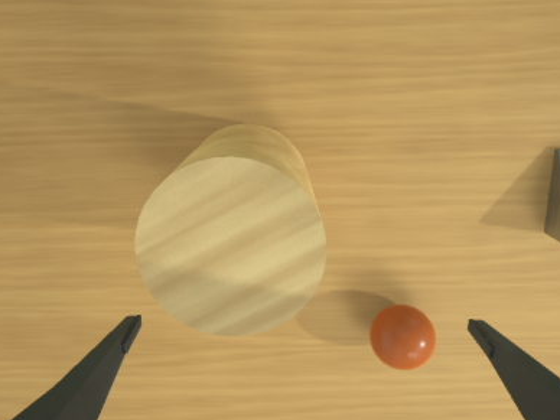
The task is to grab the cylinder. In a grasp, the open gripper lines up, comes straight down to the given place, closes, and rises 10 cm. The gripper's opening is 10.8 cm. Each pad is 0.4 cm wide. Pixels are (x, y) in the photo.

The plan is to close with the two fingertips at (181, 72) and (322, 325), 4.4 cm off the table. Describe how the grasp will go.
It's held firmly, and lifts cleanly.
